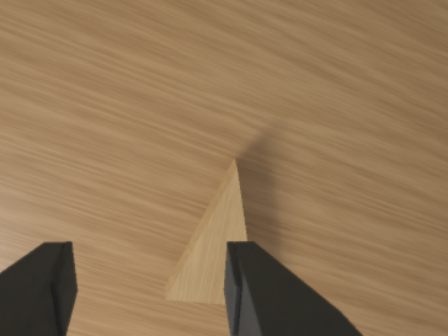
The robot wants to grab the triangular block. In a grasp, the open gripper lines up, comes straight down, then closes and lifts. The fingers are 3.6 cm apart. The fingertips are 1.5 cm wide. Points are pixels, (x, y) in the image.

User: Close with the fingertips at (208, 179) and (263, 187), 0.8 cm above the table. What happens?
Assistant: It's held firmly, and lifts cleanly.
